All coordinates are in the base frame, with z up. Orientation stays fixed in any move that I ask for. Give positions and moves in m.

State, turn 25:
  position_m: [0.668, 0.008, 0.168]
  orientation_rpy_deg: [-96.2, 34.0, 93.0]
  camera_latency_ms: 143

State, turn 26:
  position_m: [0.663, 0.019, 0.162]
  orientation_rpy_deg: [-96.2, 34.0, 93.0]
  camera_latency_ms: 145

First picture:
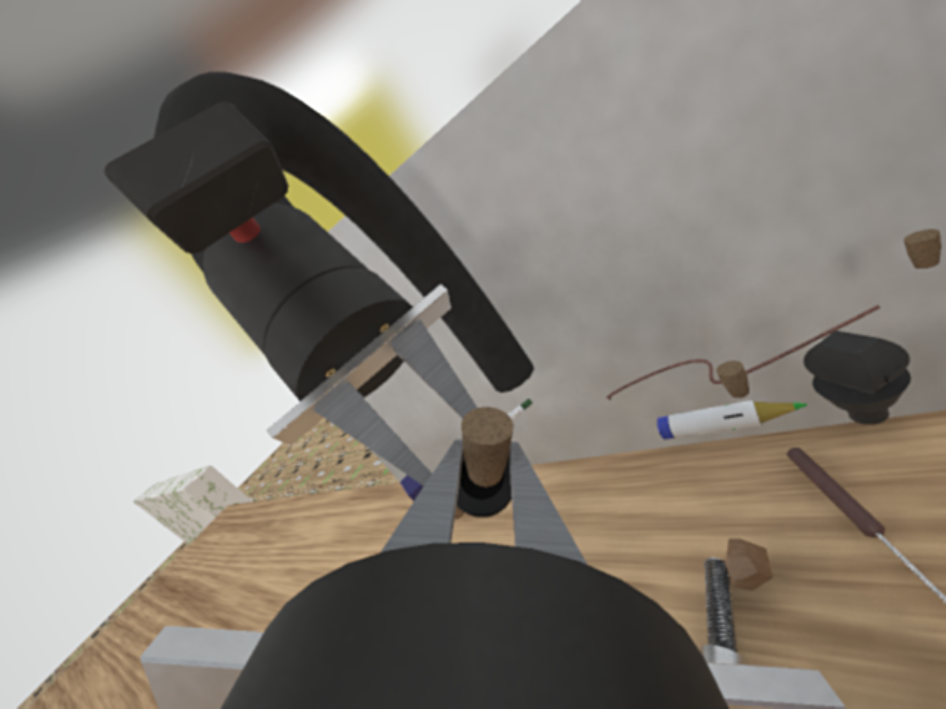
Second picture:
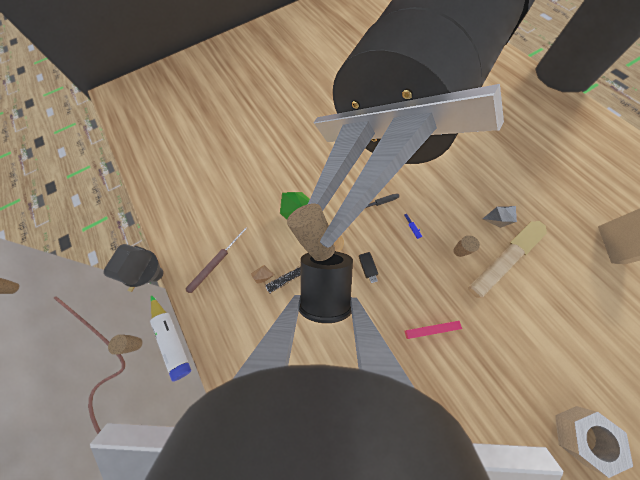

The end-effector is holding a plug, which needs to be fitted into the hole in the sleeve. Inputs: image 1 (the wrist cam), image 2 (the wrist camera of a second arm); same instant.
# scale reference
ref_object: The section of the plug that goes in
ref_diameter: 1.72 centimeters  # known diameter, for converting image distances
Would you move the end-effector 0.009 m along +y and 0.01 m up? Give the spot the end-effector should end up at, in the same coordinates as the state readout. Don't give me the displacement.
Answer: [0.663, 0.028, 0.172]
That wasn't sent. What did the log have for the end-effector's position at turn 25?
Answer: [0.668, 0.008, 0.168]
